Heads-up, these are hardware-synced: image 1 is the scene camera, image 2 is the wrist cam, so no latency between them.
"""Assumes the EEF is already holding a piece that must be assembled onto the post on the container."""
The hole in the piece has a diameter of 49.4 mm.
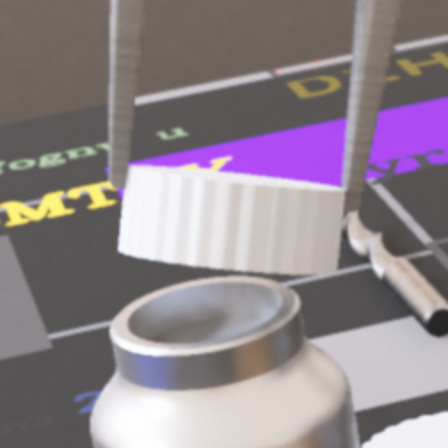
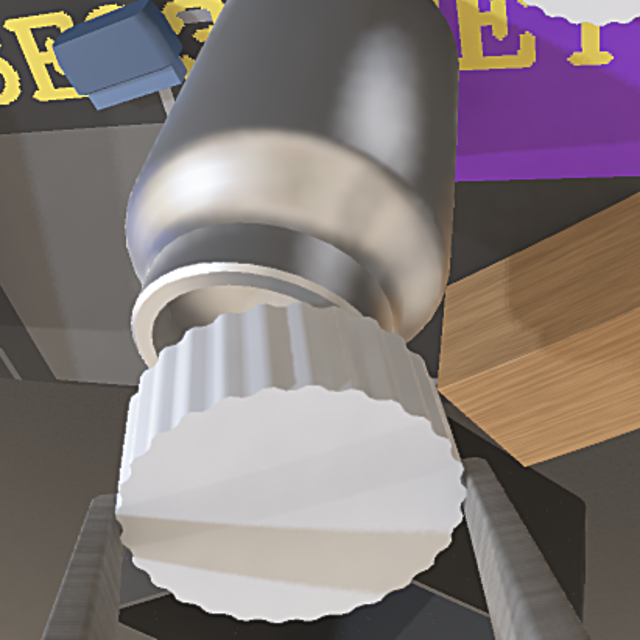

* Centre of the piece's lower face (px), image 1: (228, 260)
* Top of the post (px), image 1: (204, 311)
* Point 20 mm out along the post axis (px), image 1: (191, 238)
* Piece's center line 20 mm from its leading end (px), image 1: (236, 181)
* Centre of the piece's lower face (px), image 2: (284, 433)
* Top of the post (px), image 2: (255, 359)
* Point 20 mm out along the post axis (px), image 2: (229, 450)
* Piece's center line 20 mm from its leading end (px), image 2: (292, 517)
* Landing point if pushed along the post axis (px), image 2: (299, 372)
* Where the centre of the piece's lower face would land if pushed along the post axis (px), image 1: (236, 310)
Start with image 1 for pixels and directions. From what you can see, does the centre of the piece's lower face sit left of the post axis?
No
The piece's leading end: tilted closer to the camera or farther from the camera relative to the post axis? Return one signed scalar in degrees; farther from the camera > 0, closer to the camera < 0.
-16
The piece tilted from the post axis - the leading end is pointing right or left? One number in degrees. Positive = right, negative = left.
-15
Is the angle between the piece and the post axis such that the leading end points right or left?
Left
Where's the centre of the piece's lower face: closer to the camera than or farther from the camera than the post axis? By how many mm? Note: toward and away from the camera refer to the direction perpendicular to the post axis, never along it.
Closer, 2.4 mm
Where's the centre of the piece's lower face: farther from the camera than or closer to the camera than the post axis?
Closer
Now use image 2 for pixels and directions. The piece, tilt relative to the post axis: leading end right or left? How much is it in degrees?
Left, 12°
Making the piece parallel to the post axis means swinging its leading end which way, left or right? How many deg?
Right, 12°
